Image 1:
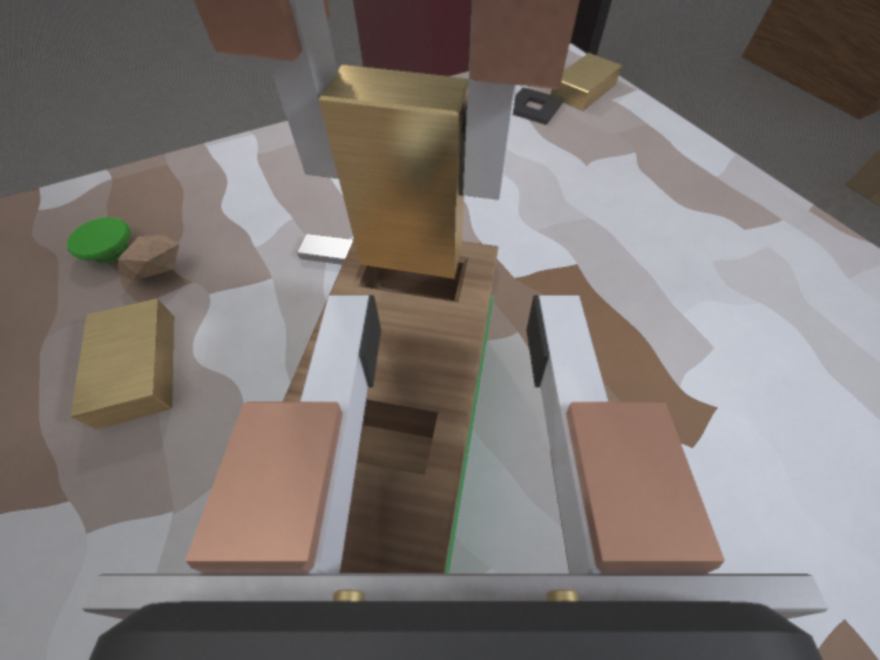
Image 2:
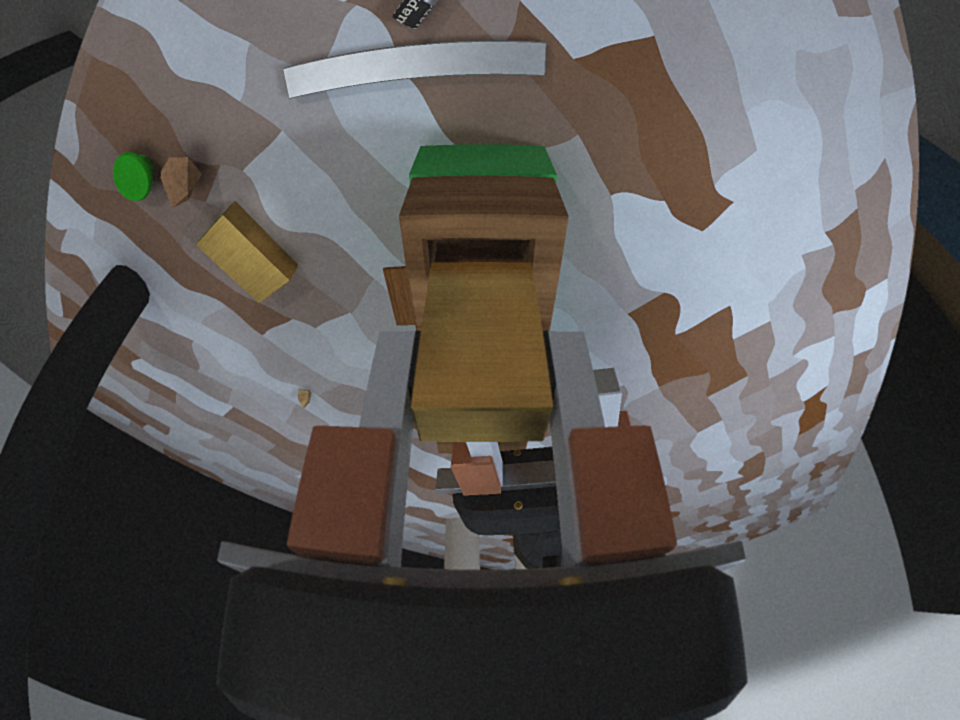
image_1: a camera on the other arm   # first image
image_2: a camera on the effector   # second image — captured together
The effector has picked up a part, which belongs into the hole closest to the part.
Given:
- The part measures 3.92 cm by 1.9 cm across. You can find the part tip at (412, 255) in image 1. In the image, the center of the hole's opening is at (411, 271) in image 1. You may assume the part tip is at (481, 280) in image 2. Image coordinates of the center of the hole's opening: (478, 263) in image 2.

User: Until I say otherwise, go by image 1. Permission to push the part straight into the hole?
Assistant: Yes. It's lined up and straight, so slide it straight in.
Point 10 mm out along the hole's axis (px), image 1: (410, 255)
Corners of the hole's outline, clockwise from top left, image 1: (372, 246), (463, 259), (454, 298), (357, 283)
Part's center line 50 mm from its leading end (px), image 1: (401, 146)
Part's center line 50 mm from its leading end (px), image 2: (481, 377)
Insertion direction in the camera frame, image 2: [0.00, -0.76, 0.64]
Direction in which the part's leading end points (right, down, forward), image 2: [0.00, -0.76, 0.64]
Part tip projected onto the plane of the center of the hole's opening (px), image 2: (481, 264)
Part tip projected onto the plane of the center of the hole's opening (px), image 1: (413, 272)
